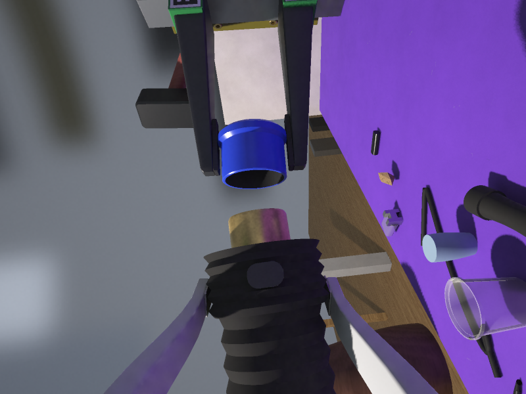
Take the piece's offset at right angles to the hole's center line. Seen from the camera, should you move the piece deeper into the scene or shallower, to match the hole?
Shallower

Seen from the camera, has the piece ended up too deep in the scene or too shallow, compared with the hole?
Too deep

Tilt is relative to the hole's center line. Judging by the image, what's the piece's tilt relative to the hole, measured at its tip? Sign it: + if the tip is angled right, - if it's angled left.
-4.4°

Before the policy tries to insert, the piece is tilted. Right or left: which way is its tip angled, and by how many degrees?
Left, 4.4 degrees
